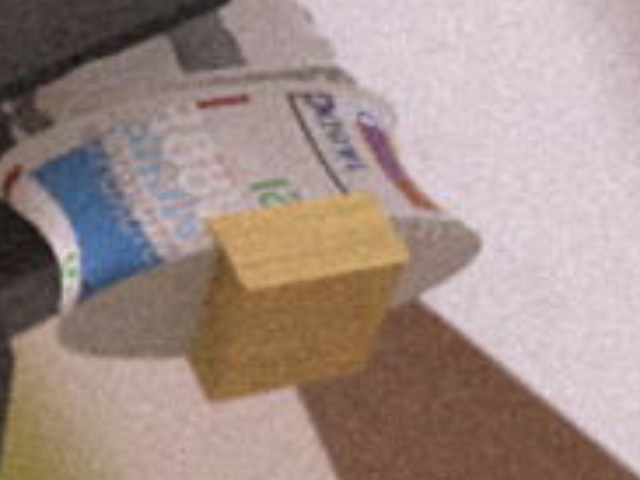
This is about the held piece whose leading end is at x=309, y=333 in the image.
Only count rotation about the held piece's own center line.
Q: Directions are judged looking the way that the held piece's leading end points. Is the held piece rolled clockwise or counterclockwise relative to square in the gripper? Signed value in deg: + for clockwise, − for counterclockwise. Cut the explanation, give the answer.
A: -20
